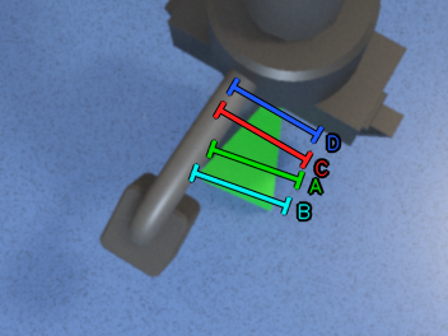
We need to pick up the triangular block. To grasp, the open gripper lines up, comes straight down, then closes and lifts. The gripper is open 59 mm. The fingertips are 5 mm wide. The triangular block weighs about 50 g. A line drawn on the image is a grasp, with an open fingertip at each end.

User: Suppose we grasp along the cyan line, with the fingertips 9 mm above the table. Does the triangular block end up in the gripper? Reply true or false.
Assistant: true
